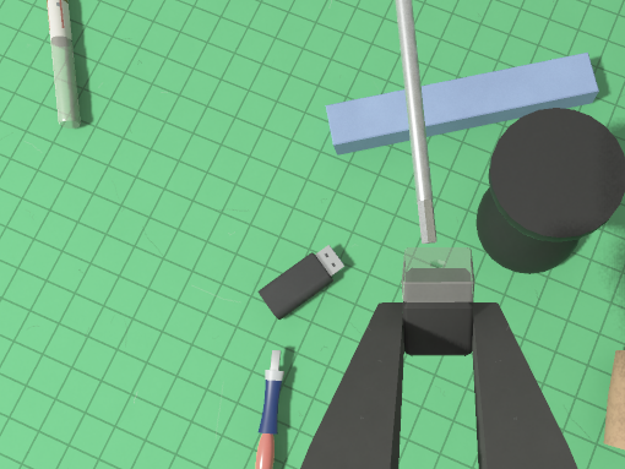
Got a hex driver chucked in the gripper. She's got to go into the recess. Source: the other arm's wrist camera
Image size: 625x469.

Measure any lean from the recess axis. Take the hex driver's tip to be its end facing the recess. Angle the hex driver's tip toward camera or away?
away
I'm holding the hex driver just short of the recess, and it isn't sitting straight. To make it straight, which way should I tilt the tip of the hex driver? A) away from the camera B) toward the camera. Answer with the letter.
A
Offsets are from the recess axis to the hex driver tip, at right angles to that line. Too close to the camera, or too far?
Too close.
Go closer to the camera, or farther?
Farther.
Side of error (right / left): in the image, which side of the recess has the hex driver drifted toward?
Left
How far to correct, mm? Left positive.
-2 mm
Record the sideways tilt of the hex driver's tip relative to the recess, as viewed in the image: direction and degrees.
Right, 6°
